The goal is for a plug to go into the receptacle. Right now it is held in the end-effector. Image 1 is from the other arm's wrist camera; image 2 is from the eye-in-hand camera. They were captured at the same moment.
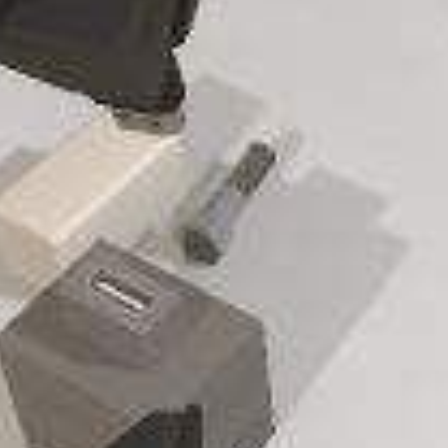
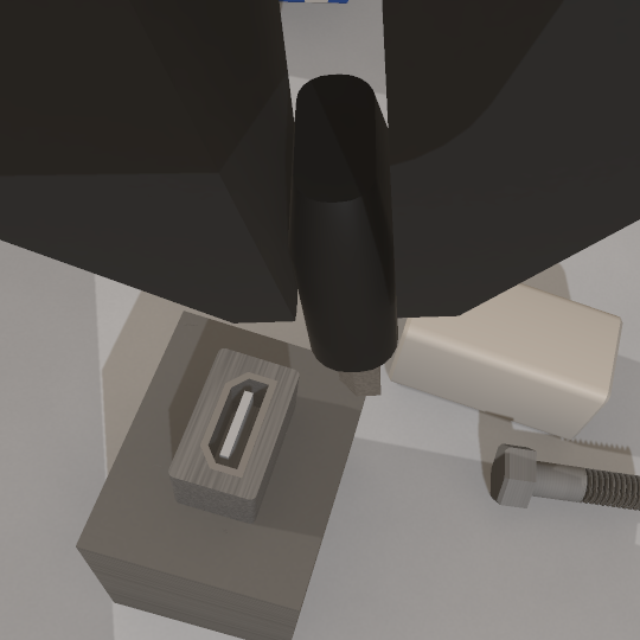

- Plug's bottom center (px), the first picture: x=148, y=124
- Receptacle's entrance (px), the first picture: x=119, y=292
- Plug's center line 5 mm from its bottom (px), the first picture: x=142, y=107
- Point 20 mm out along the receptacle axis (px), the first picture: x=104, y=220
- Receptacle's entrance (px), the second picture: x=236, y=421
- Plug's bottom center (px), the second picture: x=360, y=343
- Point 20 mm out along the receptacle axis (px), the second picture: x=234, y=354
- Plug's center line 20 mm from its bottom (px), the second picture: x=345, y=223
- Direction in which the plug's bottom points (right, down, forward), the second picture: [0.00, 0.45, 0.89]
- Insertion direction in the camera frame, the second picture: [-0.19, 0.42, 0.89]
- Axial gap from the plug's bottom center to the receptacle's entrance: 32.8 mm
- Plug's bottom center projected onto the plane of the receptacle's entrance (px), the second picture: x=332, y=454
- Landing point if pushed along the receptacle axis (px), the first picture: x=169, y=248
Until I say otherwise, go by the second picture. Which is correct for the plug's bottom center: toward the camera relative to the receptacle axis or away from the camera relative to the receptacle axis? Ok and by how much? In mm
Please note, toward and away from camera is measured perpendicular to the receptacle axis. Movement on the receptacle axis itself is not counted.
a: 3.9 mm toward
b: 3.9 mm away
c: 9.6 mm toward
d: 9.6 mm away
a
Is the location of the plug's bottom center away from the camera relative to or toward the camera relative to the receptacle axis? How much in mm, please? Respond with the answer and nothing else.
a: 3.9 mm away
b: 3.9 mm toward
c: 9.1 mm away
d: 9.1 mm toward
b
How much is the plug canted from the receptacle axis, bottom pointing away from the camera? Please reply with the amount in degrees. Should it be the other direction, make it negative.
-1
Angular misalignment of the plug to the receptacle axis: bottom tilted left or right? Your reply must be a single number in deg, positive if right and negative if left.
11
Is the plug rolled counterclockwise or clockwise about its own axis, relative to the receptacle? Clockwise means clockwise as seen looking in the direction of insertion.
Counterclockwise
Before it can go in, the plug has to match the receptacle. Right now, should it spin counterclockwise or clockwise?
clockwise
